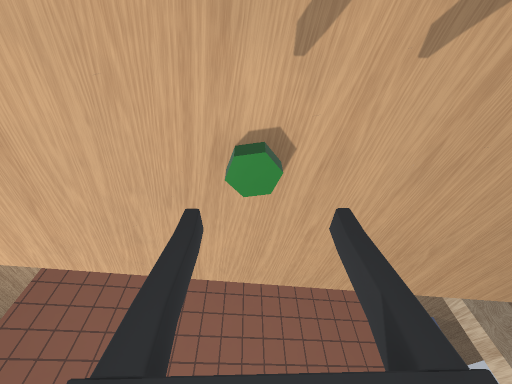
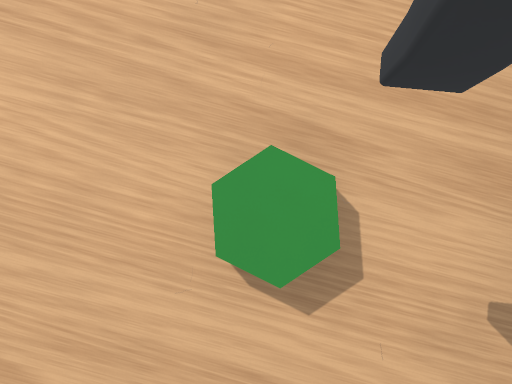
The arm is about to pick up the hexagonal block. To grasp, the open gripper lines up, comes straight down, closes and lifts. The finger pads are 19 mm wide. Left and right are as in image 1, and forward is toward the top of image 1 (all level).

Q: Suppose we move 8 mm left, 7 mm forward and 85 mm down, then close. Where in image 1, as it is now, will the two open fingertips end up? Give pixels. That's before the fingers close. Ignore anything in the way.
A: (208, 140) and (296, 141)

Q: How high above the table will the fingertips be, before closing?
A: 11 mm

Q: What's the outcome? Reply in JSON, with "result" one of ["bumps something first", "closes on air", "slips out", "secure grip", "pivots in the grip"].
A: {"result": "slips out"}

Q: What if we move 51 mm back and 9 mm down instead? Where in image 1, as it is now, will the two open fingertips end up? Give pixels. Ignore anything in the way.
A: (214, 257) and (314, 256)

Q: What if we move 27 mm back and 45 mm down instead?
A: (216, 201) and (309, 201)

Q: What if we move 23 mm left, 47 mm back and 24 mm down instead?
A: (188, 237) and (282, 236)

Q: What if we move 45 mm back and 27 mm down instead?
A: (216, 233) and (310, 232)

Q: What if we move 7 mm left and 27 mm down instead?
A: (198, 190) and (310, 189)

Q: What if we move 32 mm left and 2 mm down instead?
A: (148, 218) and (278, 217)

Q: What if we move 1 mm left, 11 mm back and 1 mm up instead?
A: (202, 233) and (326, 232)
